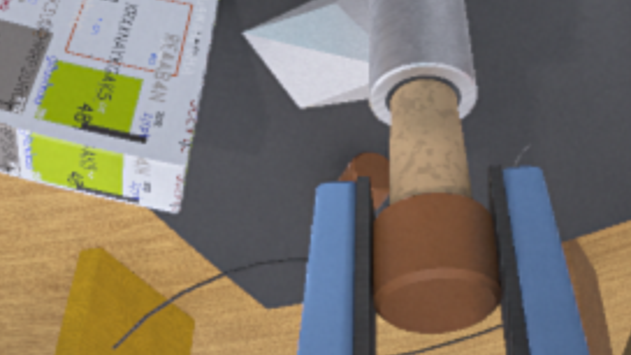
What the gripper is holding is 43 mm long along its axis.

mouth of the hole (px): (423, 100)
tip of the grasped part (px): (423, 103)
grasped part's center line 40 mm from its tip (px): (437, 292)

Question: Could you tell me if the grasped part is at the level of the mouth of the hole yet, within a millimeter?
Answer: yes
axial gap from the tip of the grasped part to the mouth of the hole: 0.6 mm
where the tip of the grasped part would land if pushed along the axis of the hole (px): (423, 100)

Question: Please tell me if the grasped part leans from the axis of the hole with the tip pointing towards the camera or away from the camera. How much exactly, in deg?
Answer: away, 5°
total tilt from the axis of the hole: 5°
